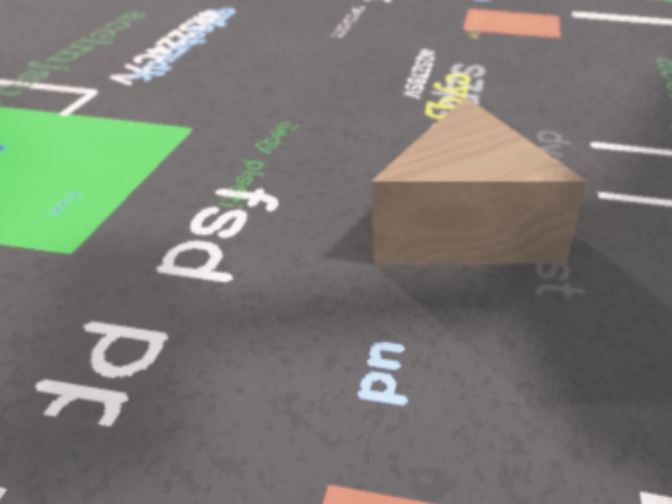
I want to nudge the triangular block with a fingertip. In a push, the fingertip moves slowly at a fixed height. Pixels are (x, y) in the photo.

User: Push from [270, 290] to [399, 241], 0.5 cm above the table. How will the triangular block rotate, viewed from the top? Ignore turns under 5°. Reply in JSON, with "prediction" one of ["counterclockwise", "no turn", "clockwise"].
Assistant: {"prediction": "no turn"}

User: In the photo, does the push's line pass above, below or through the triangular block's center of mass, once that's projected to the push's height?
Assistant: Through it

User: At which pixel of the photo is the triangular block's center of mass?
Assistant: [470, 190]

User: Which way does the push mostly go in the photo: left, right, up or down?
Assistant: right
